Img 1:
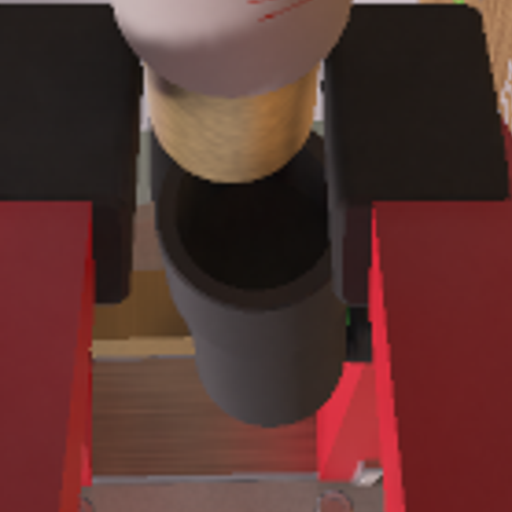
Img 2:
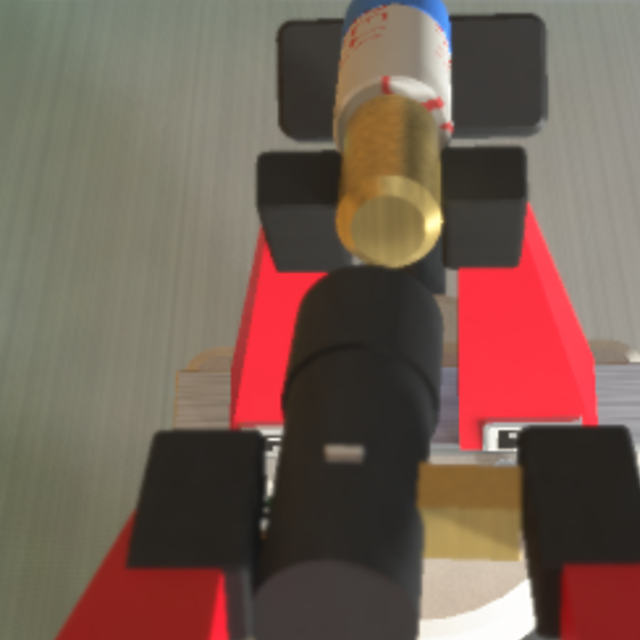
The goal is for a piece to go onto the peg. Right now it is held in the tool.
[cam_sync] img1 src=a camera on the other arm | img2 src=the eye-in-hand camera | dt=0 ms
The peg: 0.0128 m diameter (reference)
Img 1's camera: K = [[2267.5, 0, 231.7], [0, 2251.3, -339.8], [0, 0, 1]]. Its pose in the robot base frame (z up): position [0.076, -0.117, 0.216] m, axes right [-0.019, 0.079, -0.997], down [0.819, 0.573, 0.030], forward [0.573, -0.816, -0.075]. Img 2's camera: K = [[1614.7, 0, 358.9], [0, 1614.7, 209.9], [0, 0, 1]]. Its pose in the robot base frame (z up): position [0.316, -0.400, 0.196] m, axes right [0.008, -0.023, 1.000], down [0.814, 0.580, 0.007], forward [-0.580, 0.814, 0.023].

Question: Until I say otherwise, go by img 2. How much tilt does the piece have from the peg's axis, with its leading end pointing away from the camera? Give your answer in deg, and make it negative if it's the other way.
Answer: -2
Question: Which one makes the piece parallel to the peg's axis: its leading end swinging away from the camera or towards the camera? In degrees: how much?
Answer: Away, 2°
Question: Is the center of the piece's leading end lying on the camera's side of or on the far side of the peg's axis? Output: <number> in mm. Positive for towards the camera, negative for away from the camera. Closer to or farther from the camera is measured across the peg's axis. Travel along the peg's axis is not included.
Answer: -4.0
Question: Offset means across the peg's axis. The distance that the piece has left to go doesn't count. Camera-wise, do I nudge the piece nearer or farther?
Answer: nearer
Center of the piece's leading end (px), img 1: (255, 209)
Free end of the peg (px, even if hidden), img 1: (232, 107)
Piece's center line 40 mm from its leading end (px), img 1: (268, 332)
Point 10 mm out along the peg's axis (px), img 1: (232, 145)
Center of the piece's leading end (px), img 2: (369, 325)
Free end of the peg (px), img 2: (388, 229)
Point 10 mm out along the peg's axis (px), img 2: (386, 271)
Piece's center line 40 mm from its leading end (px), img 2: (340, 571)
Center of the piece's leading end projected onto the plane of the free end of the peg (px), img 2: (373, 257)
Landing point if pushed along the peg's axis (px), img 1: (257, 156)
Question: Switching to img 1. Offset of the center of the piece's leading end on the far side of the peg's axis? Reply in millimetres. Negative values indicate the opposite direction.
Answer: -3.8
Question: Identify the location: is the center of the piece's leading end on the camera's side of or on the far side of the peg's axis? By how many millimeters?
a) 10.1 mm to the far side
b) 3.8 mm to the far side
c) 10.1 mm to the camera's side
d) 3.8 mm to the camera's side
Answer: d
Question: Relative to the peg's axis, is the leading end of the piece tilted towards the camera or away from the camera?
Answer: Away
